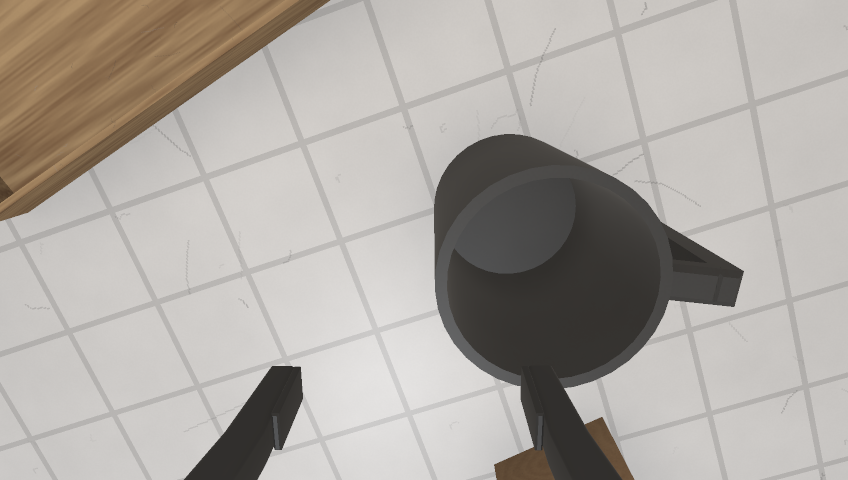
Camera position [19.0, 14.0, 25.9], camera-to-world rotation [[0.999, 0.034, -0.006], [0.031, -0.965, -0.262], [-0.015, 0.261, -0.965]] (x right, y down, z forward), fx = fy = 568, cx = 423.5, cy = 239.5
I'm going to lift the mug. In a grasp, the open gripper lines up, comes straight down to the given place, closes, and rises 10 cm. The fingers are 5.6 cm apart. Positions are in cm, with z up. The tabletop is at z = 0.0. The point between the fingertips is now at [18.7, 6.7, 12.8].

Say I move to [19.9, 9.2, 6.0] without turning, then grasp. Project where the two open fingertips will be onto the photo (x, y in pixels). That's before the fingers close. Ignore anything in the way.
[375, 225] and [531, 224]

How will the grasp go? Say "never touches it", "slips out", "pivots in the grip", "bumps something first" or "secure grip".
secure grip
